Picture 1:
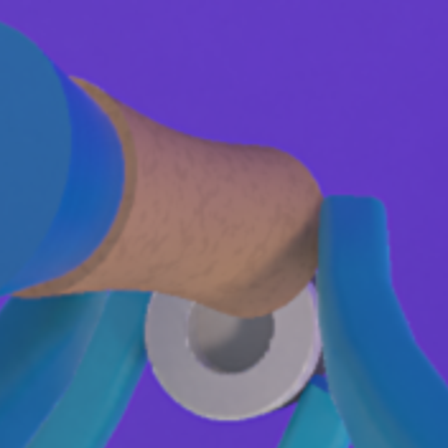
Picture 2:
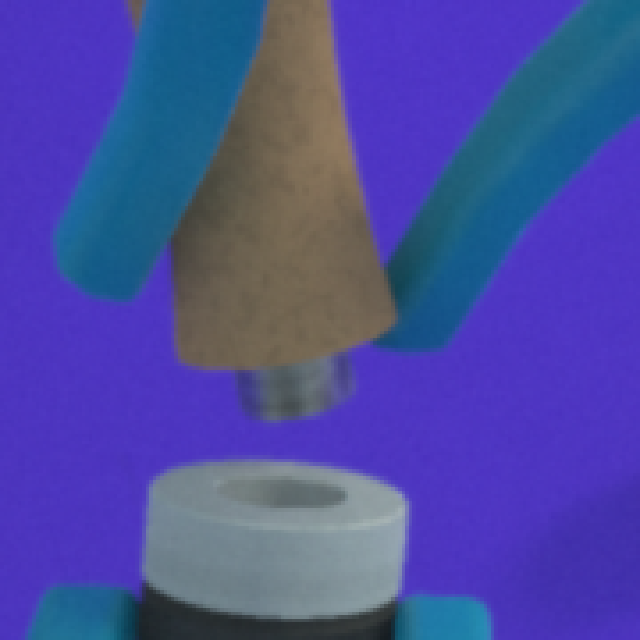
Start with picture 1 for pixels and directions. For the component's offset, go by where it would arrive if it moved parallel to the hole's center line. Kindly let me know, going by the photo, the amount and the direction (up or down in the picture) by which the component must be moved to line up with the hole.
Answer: Down, 11 mm

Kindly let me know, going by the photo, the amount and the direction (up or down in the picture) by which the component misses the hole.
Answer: Up, 11 mm

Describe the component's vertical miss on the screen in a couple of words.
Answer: Too far up

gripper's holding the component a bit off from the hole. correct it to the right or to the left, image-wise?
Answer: to the left

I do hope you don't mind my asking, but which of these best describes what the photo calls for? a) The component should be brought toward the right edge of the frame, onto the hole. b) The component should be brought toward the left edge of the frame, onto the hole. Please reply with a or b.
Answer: b

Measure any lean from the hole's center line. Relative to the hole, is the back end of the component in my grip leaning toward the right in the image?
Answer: No
